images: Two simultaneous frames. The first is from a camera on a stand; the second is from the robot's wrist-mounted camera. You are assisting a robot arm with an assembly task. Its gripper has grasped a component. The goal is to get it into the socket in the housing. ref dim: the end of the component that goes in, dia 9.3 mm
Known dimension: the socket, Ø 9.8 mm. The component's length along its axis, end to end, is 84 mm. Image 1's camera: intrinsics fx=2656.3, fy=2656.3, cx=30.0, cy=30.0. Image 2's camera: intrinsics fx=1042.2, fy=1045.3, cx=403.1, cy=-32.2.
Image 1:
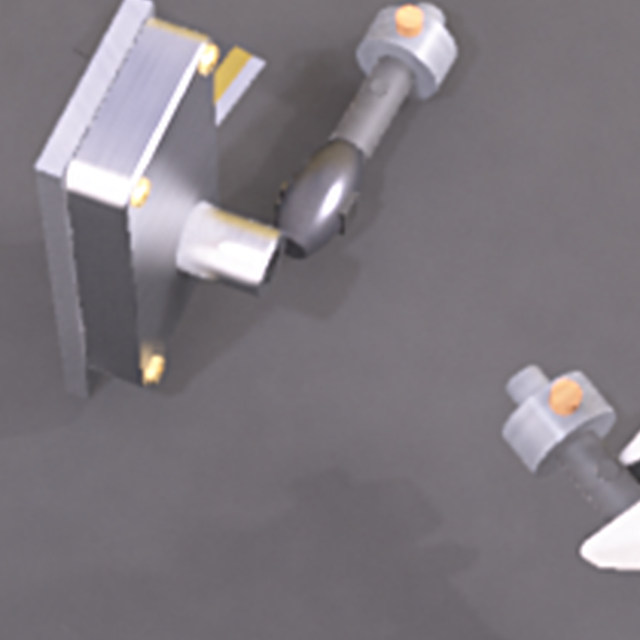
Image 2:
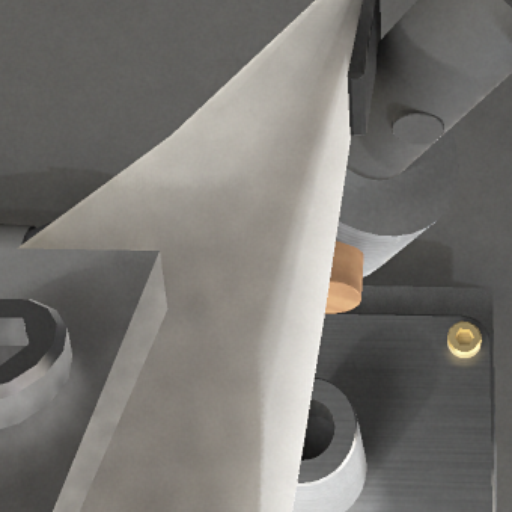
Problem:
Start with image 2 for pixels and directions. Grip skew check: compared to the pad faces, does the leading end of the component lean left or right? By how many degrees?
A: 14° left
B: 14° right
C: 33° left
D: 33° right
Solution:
C
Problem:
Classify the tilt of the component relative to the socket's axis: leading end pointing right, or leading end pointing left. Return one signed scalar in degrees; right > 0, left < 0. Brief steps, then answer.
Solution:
Leading end at (283, 215)
30 mm back along its center line: (410, 88)
If it were straight, that would be at (245, 70)
The difference has a component of 154.0 px right
At about 9.81 px/mm, that's 154.0 / 9.81 = 15.7 mm
Its rear end leans asin(15.7 / 30) = 32° that way, so its leading end points left
Final answer: -32
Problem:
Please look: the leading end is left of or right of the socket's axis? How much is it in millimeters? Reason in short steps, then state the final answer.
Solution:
Leading end at (283, 215), socket at (305, 429)
Gap along the axis ≈ 65.9 mm
Pushed straight in, it lands at (331, 403)
Its miss has a component of 32.4 px right
Scale that way ≈ 6.09 px/mm
Offset = 32.4 / 6.09 = 5.3 mm
Final answer: Right, 5.3 mm
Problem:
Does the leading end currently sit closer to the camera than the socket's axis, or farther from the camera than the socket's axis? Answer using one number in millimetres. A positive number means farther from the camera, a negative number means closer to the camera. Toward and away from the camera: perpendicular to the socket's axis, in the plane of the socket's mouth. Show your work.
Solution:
Image 2: leading end at (283, 215), socket at (305, 429)
Image 1: leading end at (521, 378), socket at (272, 264)
Let g be the gap along the axis, d the offset away from image 2's camera, and s the offset to the right in image 2
s ≈ 5.3 mm
In image 2 it looks 23.4 mm out along the axis: 0.32 g + 0.95 d - 0.04 s = 23.4
In image 1 it looks 65.0 mm out along the axis: 0.98 g + 0.19 d - 0.02 s = 65.0
Solving: g = 65.9 mm, d = 2.6 mm
Final answer: 2.6
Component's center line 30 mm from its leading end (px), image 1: (600, 475)
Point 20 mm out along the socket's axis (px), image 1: (348, 292)
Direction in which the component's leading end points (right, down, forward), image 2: [-0.51, 0.59, 0.63]
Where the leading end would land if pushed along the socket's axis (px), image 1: (266, 286)
